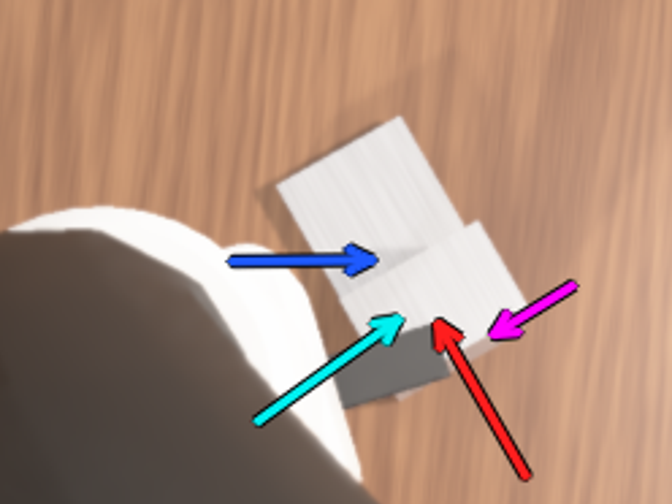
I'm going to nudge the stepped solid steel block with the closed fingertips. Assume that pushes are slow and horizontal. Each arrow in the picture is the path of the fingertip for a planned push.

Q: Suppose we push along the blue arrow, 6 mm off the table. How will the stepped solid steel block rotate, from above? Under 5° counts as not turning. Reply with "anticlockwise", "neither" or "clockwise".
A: clockwise

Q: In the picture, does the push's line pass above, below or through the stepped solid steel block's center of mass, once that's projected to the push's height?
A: Above it

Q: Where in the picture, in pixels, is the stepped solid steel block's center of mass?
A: [421, 291]

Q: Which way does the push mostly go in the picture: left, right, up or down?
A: right

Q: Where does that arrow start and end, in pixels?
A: From [232, 261] to [371, 259]
